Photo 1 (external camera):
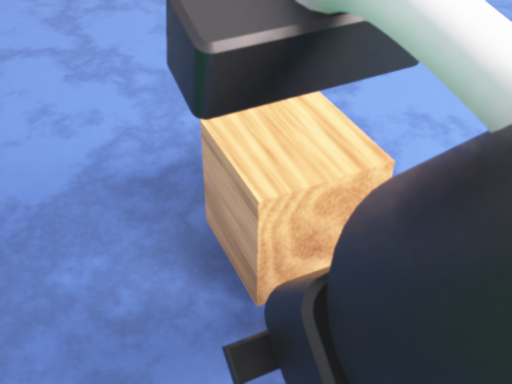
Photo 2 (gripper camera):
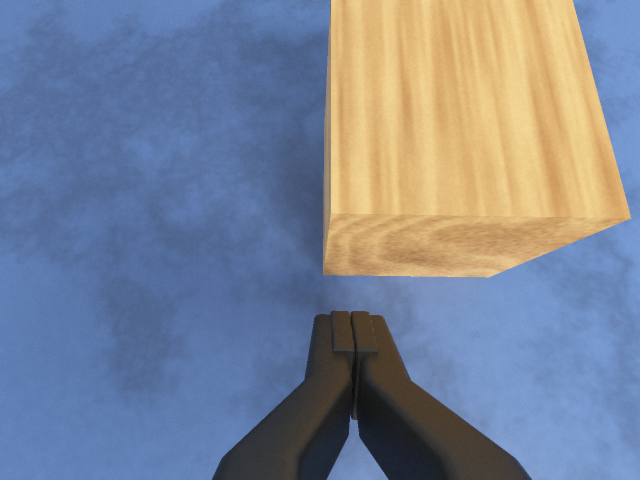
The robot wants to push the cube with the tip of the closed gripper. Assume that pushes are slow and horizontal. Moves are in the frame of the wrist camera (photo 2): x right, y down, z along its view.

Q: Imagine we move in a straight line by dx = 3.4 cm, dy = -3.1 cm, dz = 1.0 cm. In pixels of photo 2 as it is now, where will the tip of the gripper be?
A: [452, 237]

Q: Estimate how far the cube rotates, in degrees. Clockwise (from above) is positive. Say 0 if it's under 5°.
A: -15

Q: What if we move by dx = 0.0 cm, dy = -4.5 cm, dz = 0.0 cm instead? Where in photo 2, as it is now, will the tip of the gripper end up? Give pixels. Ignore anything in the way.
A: [347, 187]
